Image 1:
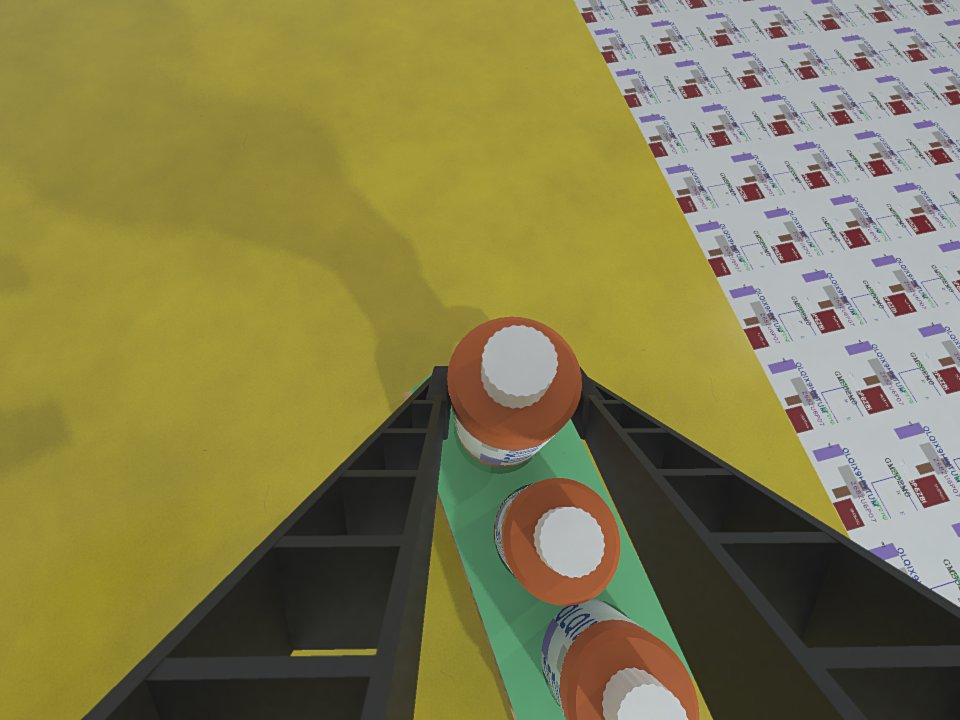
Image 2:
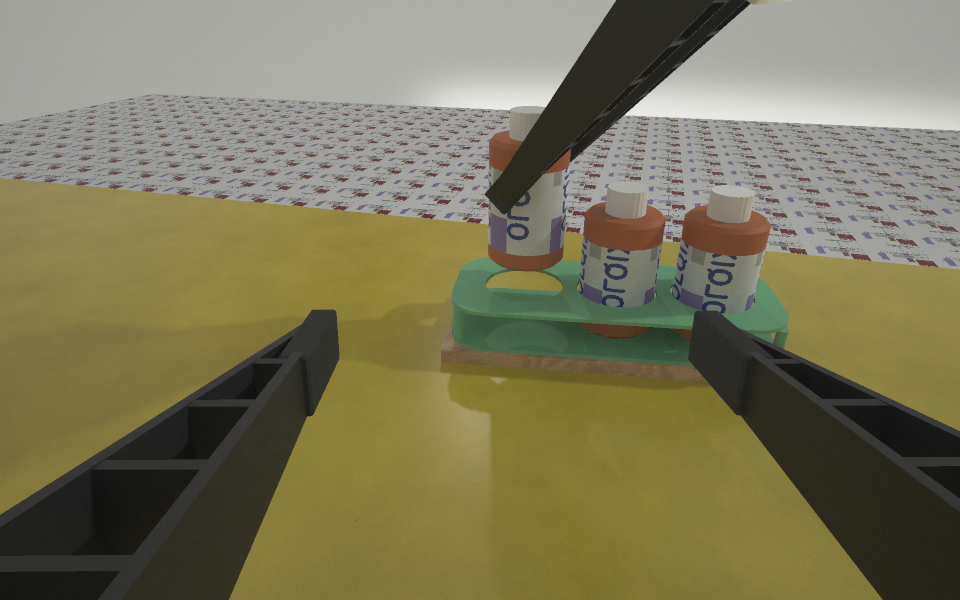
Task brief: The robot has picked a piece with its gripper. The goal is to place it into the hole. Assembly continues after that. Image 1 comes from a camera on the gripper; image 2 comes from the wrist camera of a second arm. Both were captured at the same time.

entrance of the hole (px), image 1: [498, 427]
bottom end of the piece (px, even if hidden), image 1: [501, 420]
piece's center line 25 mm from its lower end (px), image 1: [505, 405]
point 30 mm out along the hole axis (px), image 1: [503, 411]
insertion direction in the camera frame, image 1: [-0.02, 0.35, 0.94]
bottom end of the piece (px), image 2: [525, 257]
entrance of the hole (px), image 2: [524, 283]
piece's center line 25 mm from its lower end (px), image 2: [527, 209]
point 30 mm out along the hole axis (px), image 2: [526, 228]
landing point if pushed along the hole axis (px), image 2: [524, 283]
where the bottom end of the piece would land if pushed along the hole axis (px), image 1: [499, 427]
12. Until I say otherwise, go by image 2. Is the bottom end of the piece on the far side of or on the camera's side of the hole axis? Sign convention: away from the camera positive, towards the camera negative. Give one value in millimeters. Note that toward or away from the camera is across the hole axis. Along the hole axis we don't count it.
0
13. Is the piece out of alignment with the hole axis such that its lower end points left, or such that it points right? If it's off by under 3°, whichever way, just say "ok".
ok
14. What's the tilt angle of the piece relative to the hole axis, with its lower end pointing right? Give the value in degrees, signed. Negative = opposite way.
0
